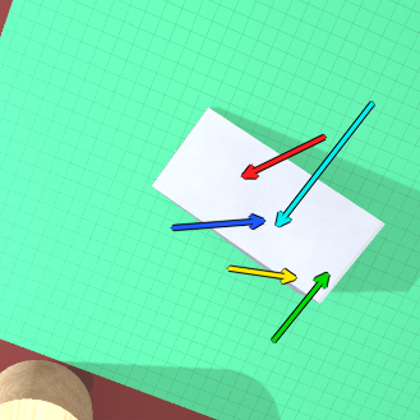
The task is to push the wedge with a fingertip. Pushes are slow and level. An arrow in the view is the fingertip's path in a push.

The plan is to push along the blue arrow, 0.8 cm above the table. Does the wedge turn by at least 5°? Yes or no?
Yes
